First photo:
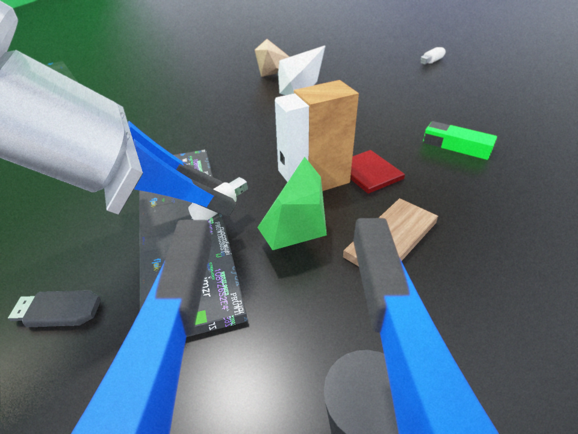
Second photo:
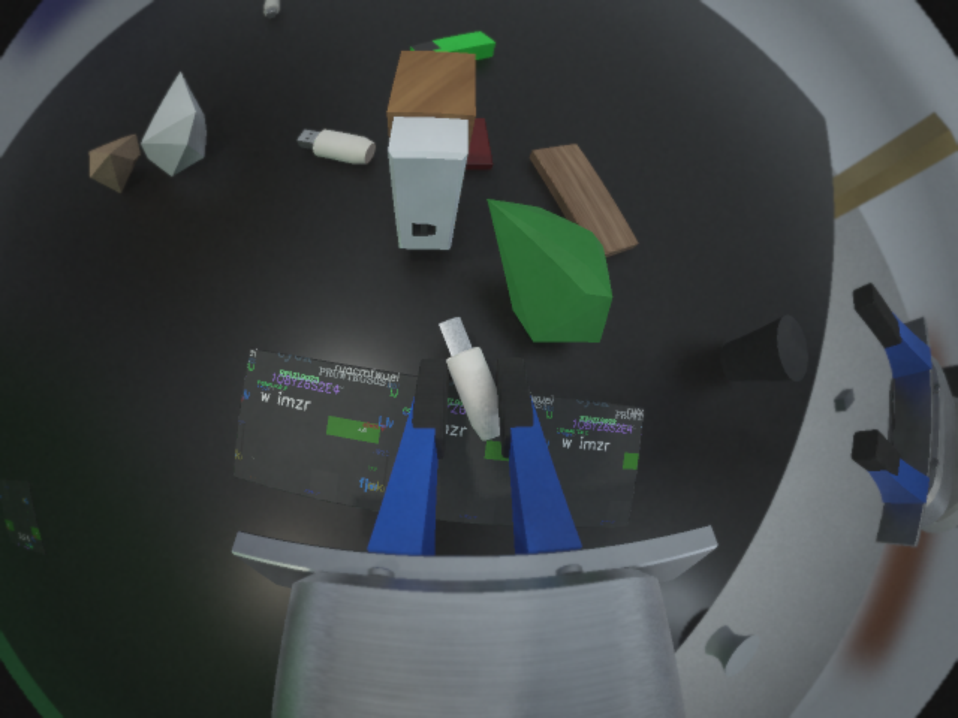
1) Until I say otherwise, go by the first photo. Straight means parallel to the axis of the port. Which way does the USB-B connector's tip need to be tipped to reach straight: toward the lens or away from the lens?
Toward the lens, by 17°.
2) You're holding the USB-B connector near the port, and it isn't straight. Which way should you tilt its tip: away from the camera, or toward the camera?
toward
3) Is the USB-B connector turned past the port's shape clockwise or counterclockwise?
counterclockwise
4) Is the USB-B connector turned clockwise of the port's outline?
No.
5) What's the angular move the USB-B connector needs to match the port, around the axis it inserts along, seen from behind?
8 degrees clockwise
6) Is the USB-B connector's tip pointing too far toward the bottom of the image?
No
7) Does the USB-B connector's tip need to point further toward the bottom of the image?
Yes
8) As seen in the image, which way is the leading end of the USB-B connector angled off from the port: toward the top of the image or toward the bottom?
top
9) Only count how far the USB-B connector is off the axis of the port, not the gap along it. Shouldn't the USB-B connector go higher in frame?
Yes
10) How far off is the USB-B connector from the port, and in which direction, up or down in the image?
9.7 mm down
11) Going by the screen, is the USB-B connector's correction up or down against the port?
The correction is up on the screen.
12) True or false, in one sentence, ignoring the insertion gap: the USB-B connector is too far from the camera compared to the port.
False, it is not too far from the camera.
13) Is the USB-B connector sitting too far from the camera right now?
No
